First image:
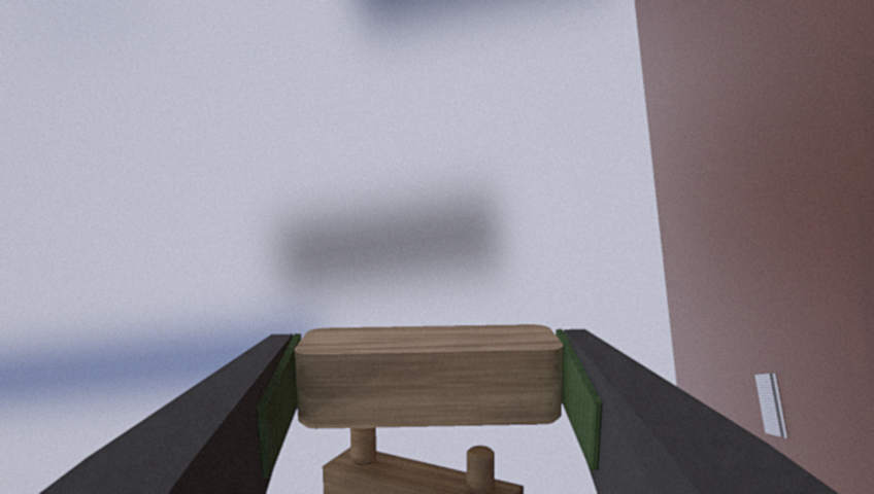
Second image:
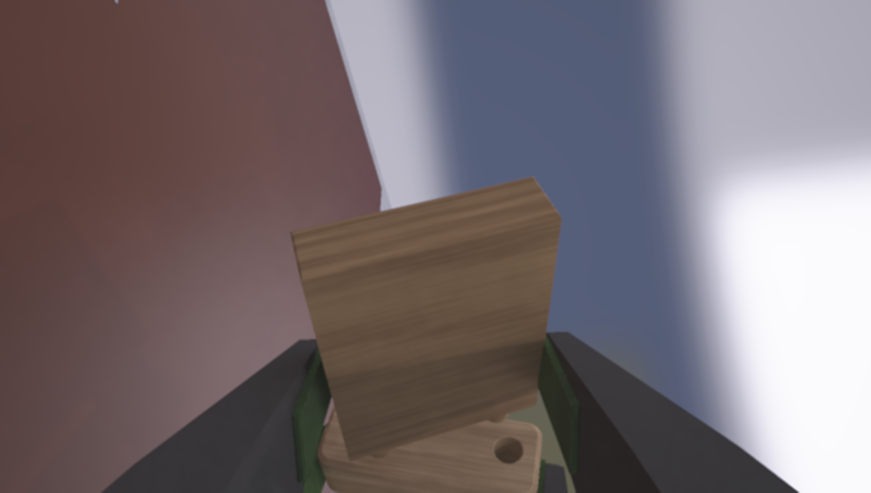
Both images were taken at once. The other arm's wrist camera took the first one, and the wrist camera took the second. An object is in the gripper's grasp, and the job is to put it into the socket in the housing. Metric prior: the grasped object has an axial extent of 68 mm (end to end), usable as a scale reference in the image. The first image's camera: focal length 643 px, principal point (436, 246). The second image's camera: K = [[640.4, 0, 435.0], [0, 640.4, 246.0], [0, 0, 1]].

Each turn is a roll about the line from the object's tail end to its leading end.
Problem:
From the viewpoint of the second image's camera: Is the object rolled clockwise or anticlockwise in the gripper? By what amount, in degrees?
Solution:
16 degrees anticlockwise
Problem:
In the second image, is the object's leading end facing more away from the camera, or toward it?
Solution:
Away
